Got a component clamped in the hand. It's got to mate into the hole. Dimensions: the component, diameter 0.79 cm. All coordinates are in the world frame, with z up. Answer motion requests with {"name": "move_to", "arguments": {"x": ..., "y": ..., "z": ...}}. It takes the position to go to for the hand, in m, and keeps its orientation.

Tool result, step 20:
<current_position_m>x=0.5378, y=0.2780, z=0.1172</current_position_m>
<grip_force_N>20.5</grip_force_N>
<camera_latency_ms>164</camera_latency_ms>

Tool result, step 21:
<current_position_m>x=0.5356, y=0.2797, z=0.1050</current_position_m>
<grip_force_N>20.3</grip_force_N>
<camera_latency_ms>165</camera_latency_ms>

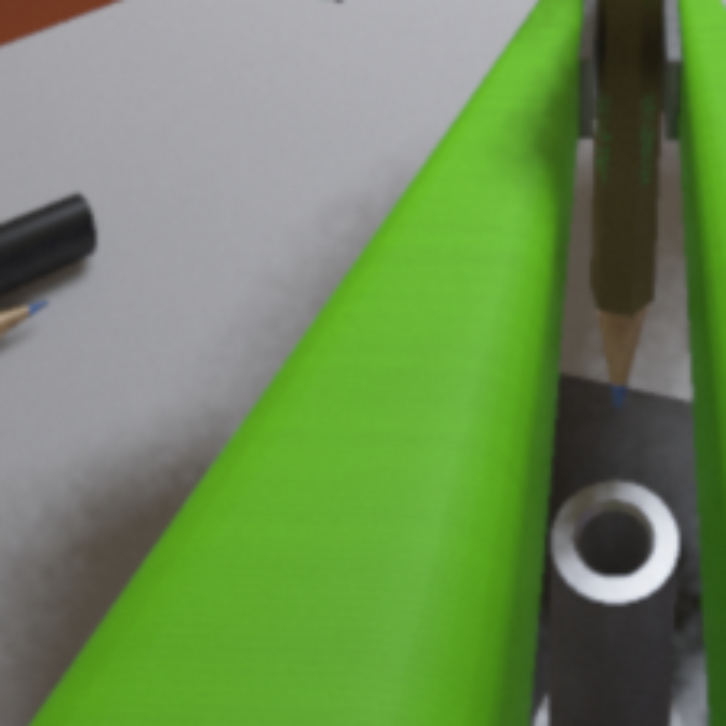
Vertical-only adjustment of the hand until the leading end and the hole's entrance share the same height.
{"name": "move_to", "arguments": {"x": 0.5356, "y": 0.2797, "z": 0.0838}}
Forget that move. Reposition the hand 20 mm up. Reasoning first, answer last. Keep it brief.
Now at x=0.5356, y=0.2797, z=0.1050
Move by x=0.0000, y=0.0000, z=0.0200
x: 0.5356 + 0.0000 = 0.5356
y: 0.2797 + 0.0000 = 0.2797
z: 0.1050 + 0.0200 = 0.1250
Final answer: {"name": "move_to", "arguments": {"x": 0.5356, "y": 0.2797, "z": 0.1250}}
